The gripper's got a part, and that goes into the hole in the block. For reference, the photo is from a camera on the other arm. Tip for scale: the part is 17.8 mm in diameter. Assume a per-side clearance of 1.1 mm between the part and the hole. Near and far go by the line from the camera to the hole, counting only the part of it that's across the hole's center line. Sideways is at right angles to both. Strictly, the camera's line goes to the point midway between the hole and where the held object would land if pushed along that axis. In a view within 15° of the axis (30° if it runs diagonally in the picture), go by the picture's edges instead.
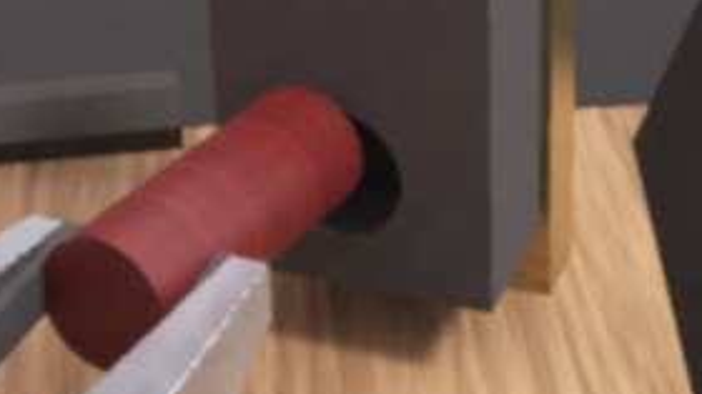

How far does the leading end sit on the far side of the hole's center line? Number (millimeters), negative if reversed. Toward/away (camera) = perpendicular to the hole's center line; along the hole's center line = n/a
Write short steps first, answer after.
Leading end at (303, 147), hole at (331, 173)
Gap along the axis ≈ 1.4 mm
Pushed straight in, it lands at (307, 142)
Its miss has a component of 9.1 px toward the camera
Scale that way ≈ 5.91 px/mm
Offset = 9.1 / 5.91 = 1.5 mm
Answer: -1.5

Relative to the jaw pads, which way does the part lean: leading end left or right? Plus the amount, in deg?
7° right

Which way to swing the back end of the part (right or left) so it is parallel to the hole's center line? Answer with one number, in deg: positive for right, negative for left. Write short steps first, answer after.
Leading end at (303, 147)
30 mm back along its center line: (187, 238)
If it were straight, that would be at (214, 255)
The difference has a component of 32.2 px left
At about 8.11 px/mm, that's 32.2 / 8.11 = 4.0 mm
Its back end leans asin(4.0 / 30) = 8° that way, so its leading end points right
Answer: +8

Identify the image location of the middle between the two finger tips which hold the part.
(152, 260)

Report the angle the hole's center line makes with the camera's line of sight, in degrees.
36

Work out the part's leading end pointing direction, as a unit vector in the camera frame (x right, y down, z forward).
[0.58, -0.30, 0.75]

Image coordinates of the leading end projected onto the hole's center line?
(328, 178)
